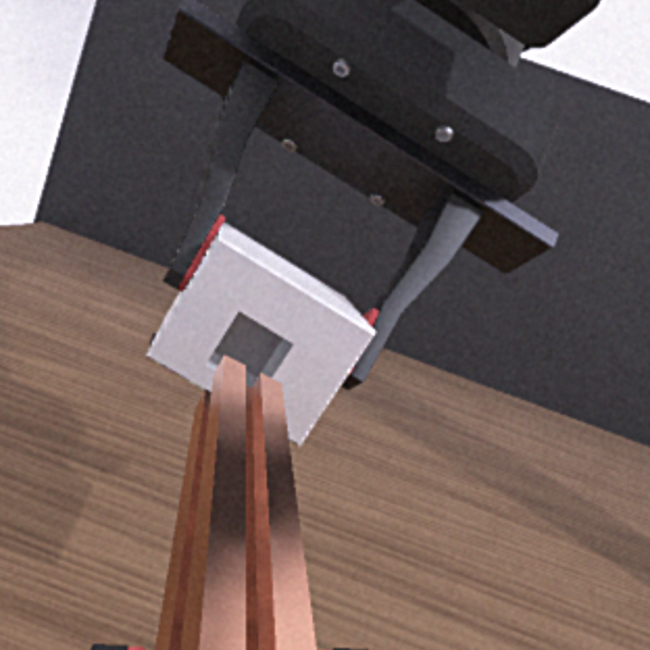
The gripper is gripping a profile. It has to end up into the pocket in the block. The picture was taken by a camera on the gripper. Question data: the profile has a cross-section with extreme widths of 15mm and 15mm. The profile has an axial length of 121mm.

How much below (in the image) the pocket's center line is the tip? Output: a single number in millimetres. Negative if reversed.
+5
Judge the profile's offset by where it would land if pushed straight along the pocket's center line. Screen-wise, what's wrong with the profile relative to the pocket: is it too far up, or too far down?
It's too far down on the screen.
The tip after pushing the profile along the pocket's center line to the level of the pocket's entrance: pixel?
(237, 373)
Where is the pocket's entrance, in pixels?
(249, 354)
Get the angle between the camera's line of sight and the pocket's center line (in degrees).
13 deg
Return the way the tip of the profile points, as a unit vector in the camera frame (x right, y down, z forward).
[0.02, -0.32, 0.95]
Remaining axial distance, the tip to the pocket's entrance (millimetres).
Hard to tell from nearly end-on: about 5 to 26 mm. A look from the side would settle it.
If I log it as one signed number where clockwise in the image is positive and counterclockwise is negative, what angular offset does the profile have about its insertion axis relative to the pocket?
-4°
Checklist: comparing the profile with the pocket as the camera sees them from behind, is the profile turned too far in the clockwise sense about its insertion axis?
No
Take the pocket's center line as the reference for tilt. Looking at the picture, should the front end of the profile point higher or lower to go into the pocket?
lower
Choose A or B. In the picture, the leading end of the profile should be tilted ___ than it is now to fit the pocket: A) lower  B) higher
A
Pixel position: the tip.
(238, 396)
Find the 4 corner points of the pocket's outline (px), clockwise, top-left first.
(238, 310), (293, 344), (259, 397), (205, 364)
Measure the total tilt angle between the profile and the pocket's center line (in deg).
5 deg
